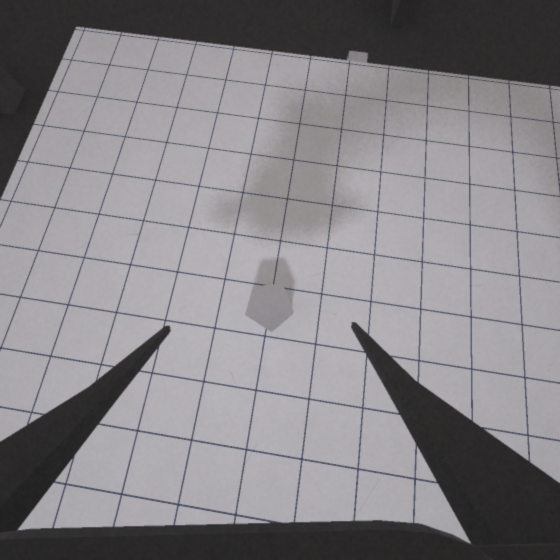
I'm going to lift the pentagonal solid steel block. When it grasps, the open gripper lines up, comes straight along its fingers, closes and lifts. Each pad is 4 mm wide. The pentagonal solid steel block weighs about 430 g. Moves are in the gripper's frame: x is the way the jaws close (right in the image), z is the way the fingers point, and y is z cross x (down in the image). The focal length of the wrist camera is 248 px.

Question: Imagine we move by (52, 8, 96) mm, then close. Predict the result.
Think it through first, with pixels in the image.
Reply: Open fingertips: (268, 285) and (376, 283)
Their height above the table: 38 mm
Way in: a finger hits the pentagonal solid steel block at (266, 289).
Answer: A finger hits the pentagonal solid steel block on the way in.

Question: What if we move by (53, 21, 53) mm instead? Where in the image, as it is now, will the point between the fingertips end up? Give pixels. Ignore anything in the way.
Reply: (333, 317)

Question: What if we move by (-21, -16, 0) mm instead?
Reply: (220, 301)

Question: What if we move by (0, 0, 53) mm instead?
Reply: (265, 293)

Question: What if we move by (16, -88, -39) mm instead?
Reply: (296, 128)
